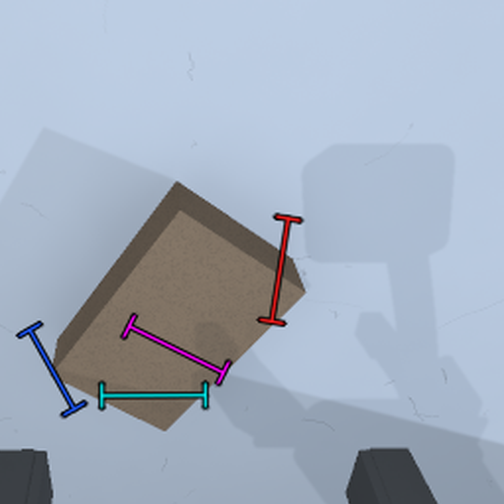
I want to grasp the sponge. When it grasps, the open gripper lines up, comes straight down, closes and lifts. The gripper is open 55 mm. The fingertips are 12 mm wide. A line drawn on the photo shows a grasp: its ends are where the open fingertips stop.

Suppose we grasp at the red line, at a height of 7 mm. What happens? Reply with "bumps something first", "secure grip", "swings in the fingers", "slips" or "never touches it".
slips
